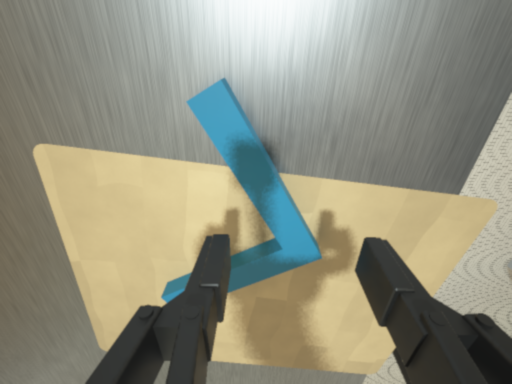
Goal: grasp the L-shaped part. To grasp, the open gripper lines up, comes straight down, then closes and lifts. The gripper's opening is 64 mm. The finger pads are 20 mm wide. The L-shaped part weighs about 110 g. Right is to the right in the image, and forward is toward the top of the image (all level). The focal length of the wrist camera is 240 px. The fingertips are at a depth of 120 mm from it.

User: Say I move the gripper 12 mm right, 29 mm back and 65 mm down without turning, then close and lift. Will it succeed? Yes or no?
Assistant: Yes

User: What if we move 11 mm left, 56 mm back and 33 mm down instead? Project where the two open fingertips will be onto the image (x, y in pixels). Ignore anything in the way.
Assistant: (224, 277) and (311, 279)

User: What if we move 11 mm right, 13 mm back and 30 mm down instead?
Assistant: (254, 234) and (355, 236)

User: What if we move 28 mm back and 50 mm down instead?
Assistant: (240, 232) and (326, 234)

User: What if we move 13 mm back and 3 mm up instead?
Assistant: (231, 274) and (355, 277)

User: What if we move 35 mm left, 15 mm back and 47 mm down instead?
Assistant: (189, 220) and (280, 222)

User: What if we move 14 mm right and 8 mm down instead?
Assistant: (259, 241) and (381, 244)

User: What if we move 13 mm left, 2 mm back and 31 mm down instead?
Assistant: (215, 218) and (319, 220)

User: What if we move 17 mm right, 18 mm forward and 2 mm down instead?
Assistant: (265, 219) and (402, 222)
